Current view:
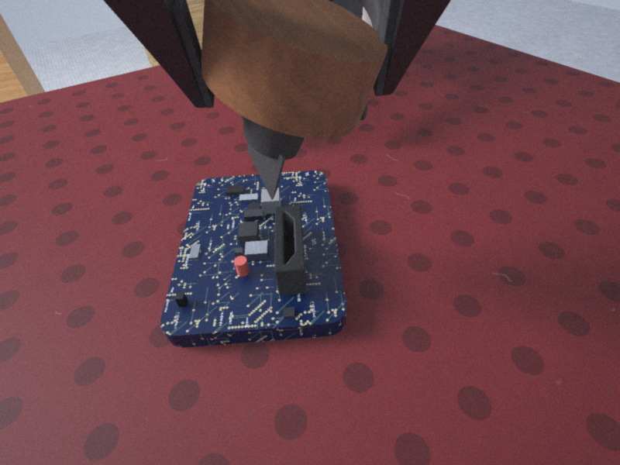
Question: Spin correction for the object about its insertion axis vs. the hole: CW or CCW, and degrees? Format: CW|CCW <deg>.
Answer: CW 20

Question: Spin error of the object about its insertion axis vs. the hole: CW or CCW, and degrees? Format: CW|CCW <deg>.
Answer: CCW 20

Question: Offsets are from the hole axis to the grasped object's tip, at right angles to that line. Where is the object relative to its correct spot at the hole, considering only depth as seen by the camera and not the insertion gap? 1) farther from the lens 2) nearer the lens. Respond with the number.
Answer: 1

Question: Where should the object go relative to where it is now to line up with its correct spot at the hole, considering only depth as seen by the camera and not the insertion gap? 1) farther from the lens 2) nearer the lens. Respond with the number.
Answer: 2

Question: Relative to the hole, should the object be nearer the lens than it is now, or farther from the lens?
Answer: Nearer

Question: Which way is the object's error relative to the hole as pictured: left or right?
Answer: Left

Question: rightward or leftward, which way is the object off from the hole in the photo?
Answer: leftward

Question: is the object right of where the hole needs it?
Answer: no

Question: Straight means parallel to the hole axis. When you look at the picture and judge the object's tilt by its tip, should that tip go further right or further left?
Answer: The tip should go further right.
